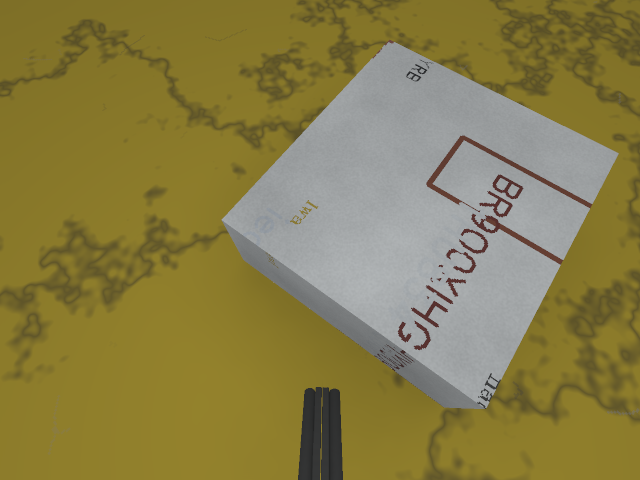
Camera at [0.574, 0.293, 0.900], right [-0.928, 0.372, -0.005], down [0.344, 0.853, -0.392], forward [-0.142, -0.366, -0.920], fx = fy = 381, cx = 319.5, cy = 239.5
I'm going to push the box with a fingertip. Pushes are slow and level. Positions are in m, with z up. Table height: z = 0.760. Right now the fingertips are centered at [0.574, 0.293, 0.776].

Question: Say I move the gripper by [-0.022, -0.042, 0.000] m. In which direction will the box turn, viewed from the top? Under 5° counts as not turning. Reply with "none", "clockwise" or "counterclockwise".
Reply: clockwise

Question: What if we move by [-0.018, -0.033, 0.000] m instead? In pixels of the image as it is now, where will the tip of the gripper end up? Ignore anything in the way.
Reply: [334, 283]
